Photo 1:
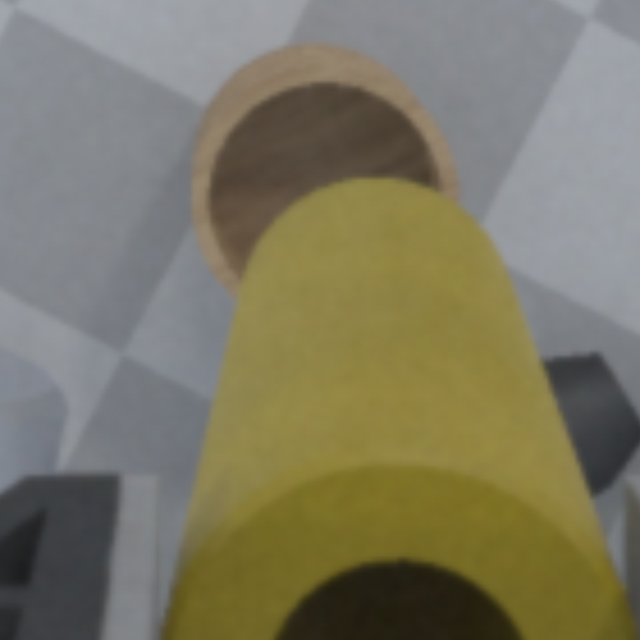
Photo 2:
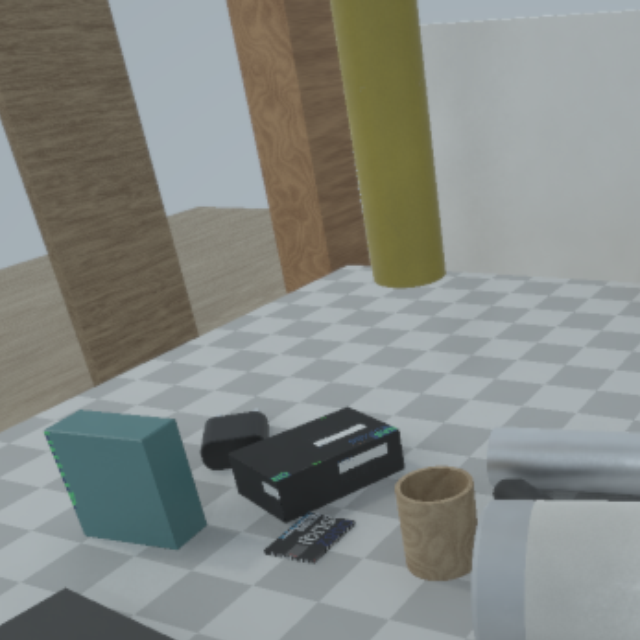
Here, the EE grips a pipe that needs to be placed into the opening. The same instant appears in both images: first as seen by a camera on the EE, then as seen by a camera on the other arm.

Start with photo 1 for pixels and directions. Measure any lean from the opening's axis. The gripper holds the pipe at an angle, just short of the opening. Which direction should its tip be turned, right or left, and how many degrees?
Left, 3 degrees
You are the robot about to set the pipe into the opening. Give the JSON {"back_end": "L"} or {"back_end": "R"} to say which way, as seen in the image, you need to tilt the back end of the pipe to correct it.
{"back_end": "R"}
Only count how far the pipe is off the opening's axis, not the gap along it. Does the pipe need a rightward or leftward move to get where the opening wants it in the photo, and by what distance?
Leftward, 1.3 mm
